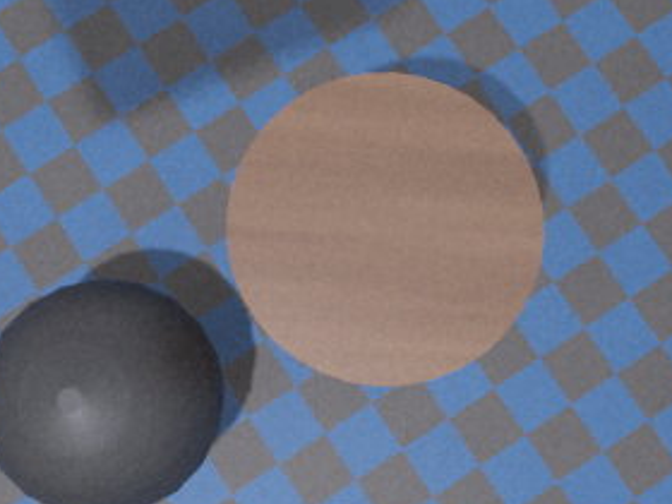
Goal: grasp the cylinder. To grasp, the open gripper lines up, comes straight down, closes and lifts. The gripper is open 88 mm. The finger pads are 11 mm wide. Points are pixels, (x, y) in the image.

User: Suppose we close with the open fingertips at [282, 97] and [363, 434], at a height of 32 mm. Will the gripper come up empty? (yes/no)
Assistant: no
